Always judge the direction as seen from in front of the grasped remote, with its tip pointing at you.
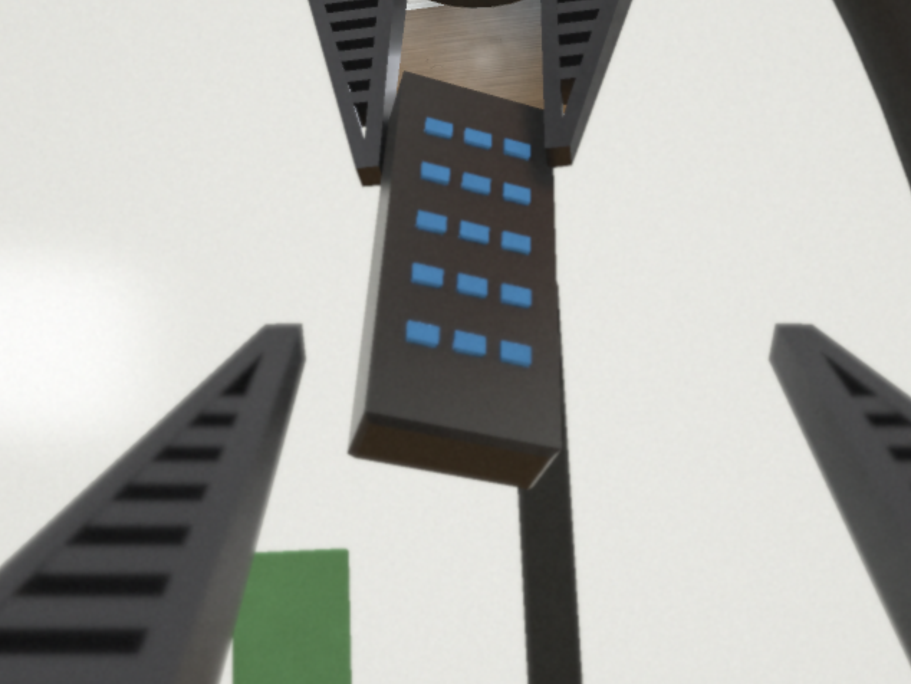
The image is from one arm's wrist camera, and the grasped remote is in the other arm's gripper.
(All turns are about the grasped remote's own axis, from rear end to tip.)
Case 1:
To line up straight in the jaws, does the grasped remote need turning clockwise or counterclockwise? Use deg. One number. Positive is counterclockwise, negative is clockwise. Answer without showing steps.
26.8

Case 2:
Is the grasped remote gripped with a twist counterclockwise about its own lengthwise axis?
no
